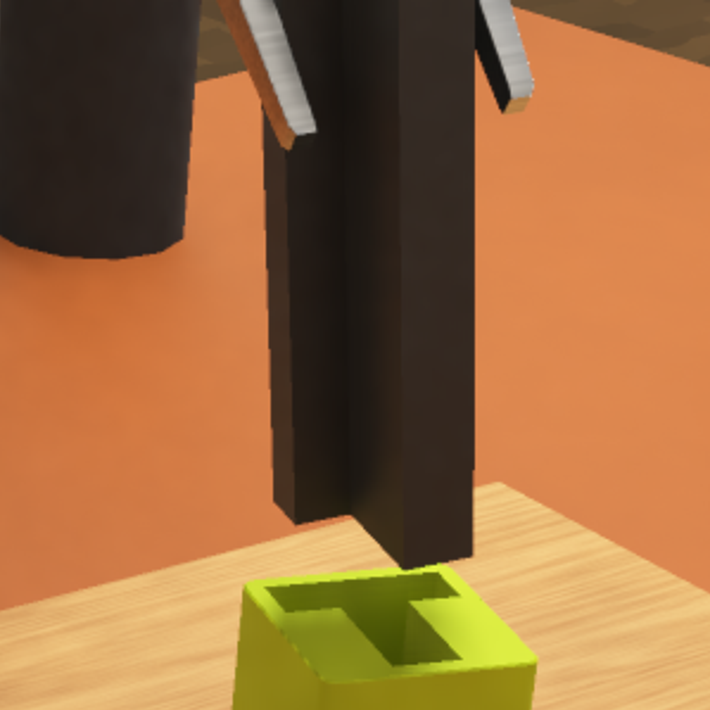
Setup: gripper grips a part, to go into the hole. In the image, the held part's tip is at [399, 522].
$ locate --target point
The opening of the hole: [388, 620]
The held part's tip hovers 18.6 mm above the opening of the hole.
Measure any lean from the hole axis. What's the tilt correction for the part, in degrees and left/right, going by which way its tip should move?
6° left
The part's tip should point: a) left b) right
a
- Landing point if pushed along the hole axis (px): [388, 620]
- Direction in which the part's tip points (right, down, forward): [0.04, 0.87, 0.48]
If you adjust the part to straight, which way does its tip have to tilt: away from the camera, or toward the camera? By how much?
Toward the camera, 3 degrees
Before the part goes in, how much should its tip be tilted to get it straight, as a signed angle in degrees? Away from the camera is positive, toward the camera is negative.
-3°
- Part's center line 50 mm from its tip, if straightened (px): [431, 247]
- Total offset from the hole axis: 0.1 mm
